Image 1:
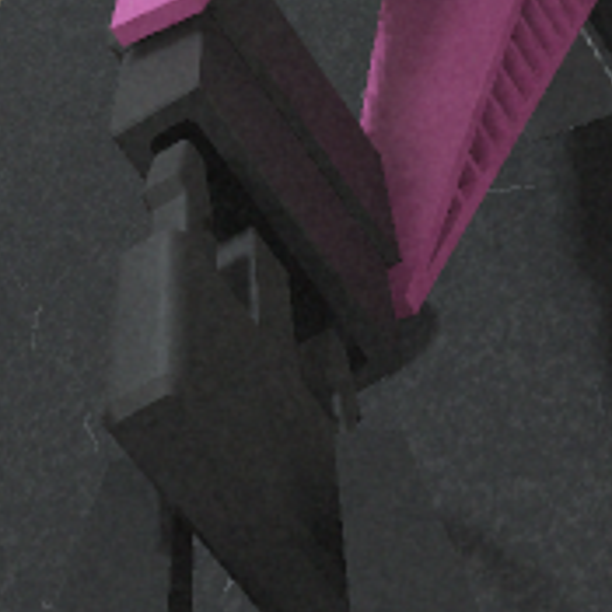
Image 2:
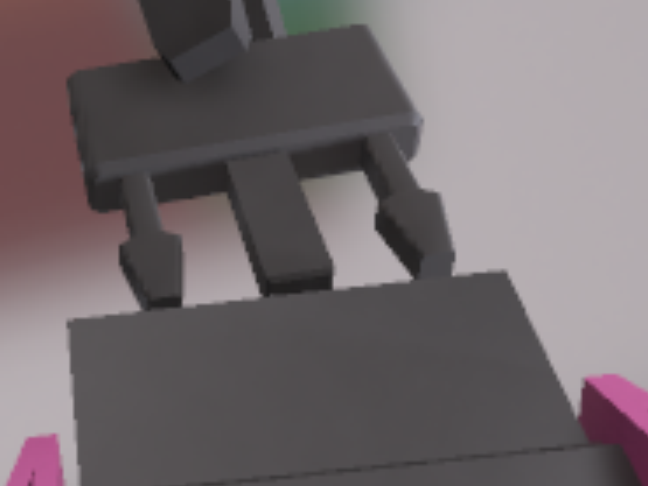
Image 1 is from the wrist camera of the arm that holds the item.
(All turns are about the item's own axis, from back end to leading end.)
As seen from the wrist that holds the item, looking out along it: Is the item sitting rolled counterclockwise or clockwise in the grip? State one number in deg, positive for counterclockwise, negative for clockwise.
26
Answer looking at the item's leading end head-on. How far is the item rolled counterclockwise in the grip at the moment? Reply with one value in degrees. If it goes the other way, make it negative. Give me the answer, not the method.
-26
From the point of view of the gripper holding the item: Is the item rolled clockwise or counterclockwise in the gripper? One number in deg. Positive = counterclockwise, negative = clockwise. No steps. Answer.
26
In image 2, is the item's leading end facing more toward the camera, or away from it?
Toward
